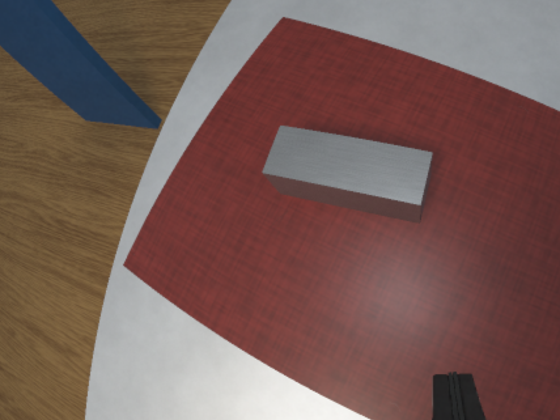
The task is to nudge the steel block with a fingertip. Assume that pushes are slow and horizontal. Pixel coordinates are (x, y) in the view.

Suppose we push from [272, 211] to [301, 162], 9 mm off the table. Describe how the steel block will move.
It slides, and turns clockwise by about 25° (seen from above).
